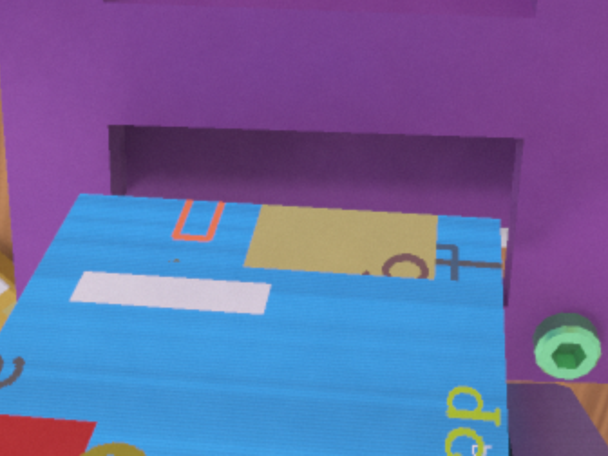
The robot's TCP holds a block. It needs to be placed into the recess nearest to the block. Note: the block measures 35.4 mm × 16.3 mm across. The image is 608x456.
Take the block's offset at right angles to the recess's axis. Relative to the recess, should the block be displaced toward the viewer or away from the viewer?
Away from the viewer
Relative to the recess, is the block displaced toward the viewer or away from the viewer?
Toward the viewer
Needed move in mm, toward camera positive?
-1 mm
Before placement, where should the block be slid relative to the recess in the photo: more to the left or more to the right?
It should be slid more to the right.
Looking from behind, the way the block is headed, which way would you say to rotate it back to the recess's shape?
Clockwise.
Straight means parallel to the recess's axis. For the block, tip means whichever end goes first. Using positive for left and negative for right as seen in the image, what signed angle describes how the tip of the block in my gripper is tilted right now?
-5°
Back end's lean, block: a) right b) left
b
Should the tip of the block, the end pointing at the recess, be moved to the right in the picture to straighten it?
No
